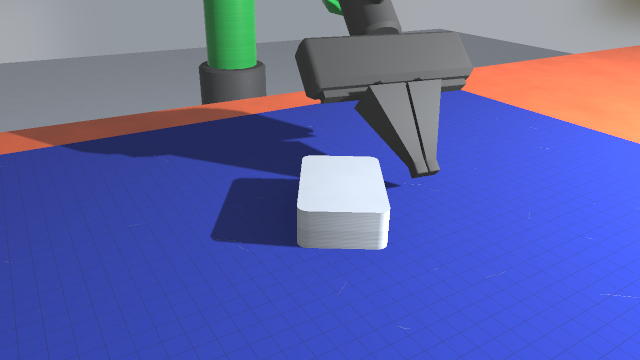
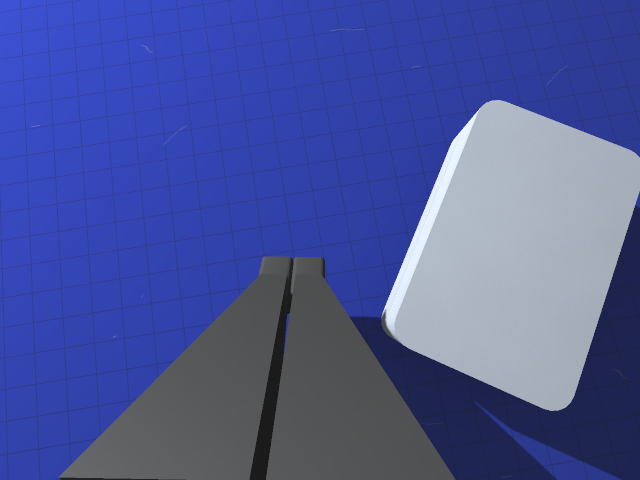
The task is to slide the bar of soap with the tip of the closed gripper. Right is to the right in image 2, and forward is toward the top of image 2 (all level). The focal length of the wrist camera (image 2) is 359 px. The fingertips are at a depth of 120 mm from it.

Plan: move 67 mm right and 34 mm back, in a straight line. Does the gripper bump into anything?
Yes

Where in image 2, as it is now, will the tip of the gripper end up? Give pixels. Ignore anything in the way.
(503, 373)

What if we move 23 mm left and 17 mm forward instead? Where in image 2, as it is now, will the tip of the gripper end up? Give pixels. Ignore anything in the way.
(228, 216)

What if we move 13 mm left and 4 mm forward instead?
(256, 256)

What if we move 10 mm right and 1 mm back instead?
(325, 269)
